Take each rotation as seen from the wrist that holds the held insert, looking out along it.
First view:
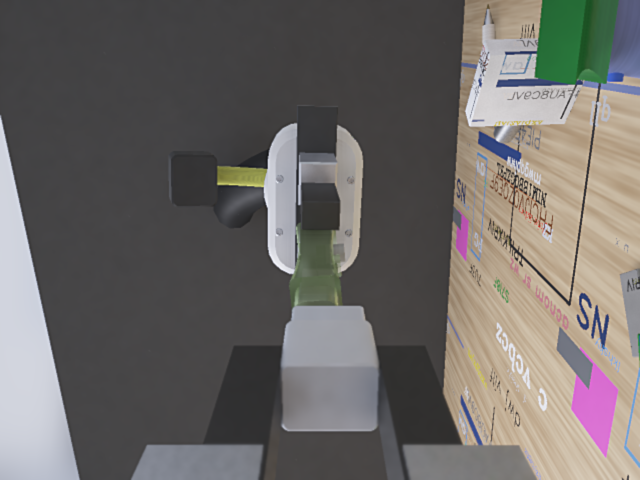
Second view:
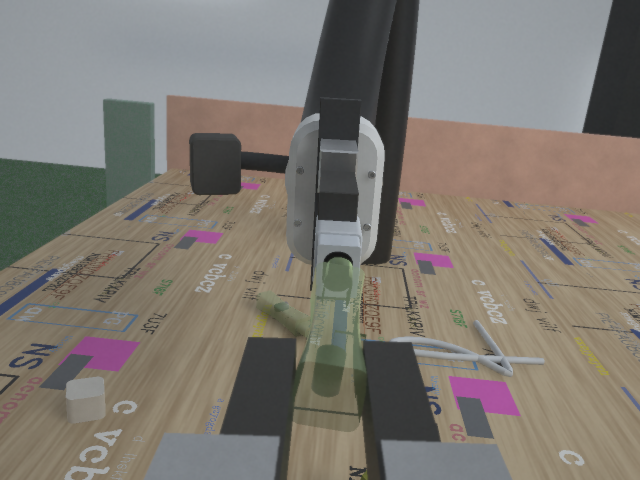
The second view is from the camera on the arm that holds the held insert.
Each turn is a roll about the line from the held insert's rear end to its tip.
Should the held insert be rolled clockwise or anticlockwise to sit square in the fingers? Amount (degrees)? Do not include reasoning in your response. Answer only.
7° anticlockwise
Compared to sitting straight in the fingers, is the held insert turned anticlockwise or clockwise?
clockwise
